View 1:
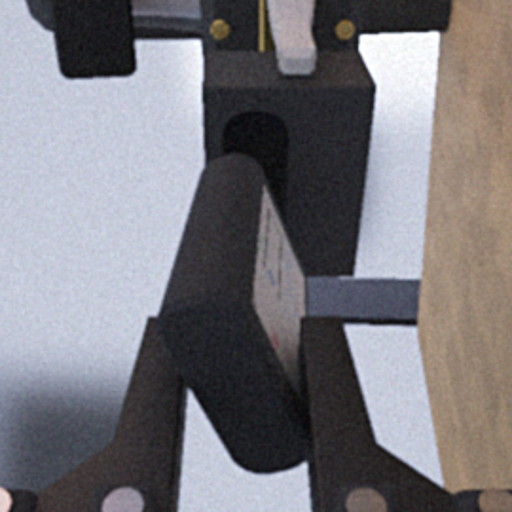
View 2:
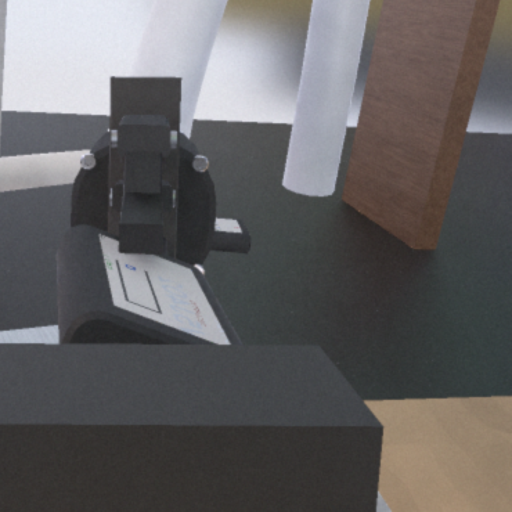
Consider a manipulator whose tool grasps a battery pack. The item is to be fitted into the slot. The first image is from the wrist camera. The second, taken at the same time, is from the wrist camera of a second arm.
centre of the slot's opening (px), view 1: (254, 191)
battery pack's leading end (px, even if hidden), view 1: (255, 231)
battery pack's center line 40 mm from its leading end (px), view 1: (241, 359)
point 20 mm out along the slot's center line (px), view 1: (256, 241)
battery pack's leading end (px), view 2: (163, 374)
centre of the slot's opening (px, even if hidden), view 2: (156, 412)
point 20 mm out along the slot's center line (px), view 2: (145, 355)
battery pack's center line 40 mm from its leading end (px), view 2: (135, 282)
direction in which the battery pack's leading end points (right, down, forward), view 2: [0.05, 0.24, -0.97]
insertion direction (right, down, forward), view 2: [0.00, 0.18, -0.98]
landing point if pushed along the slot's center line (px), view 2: (172, 412)
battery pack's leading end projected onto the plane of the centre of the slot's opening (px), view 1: (254, 201)

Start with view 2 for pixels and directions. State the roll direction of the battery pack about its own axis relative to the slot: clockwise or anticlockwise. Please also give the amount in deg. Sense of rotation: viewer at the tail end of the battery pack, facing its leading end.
anticlockwise, 22 deg

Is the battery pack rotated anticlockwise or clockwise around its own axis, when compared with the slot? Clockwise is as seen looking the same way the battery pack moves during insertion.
anticlockwise

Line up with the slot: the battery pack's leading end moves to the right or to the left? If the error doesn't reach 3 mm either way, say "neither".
neither

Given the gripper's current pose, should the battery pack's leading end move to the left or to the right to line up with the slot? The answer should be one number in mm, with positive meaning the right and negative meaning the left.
-2

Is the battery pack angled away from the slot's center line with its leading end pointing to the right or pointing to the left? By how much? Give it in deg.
right, 2 deg

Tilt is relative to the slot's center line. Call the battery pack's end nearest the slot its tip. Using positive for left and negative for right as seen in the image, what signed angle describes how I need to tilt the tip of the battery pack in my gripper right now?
2°

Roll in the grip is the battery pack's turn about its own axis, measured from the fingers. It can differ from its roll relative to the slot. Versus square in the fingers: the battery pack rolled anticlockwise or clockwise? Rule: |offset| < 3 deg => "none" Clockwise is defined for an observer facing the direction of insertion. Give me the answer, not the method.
anticlockwise

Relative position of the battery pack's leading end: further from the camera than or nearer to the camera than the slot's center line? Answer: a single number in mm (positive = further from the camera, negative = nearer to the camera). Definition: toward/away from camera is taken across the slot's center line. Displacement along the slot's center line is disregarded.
1

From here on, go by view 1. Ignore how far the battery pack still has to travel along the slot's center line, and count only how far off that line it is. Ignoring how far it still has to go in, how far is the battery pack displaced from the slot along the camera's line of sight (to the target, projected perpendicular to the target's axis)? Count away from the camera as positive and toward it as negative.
+2 mm

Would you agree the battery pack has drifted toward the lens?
No
